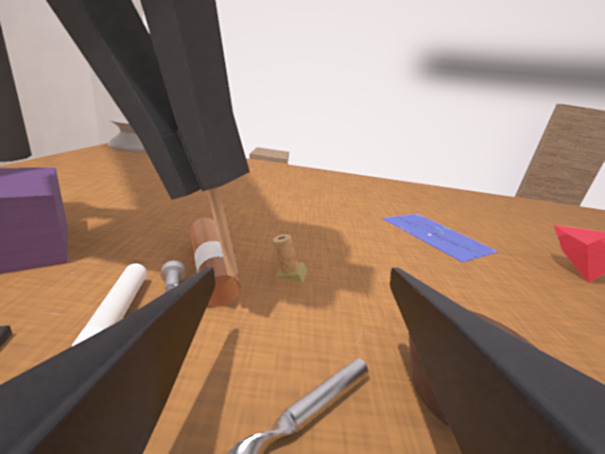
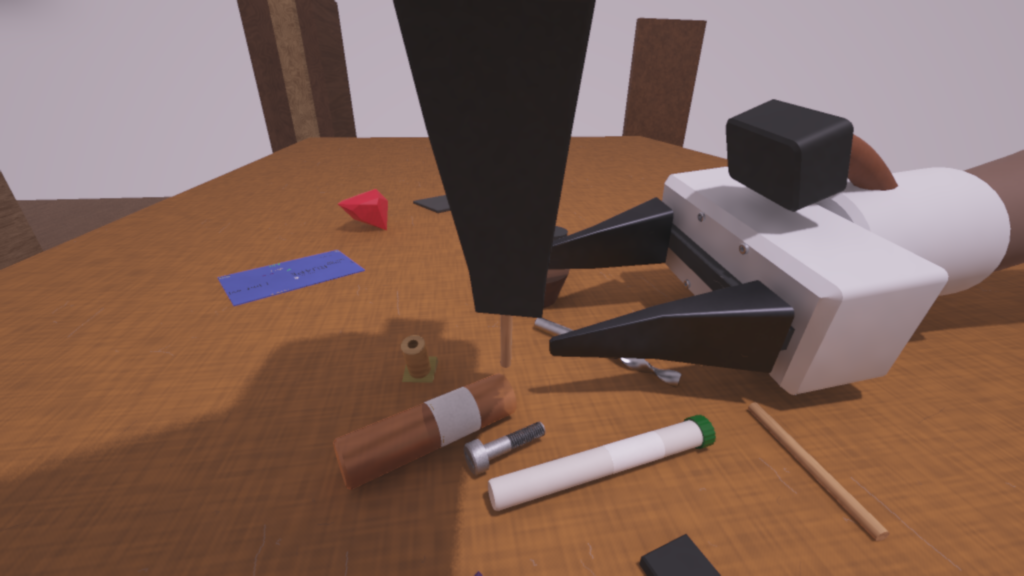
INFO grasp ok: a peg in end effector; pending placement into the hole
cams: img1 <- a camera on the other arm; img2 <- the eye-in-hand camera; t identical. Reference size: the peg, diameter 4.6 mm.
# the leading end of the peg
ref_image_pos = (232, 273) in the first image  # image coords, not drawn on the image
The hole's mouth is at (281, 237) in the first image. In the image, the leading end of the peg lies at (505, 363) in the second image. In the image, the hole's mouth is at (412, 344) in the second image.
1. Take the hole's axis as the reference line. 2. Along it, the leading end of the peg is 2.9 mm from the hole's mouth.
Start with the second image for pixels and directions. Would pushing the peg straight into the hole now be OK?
No. Swing the peg's back end 5.3° toward the camera, pivoting on its tip. Move the peg 38.6 mm left and 20.3 mm away from the camera. Then guide it straight in.
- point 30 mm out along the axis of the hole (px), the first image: (268, 187)
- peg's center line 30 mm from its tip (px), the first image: (217, 210)
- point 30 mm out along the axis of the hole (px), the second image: (400, 300)
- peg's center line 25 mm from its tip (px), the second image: (506, 322)
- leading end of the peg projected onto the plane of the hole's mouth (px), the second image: (505, 367)
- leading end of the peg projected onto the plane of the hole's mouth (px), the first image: (234, 278)
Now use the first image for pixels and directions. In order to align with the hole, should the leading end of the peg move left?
no
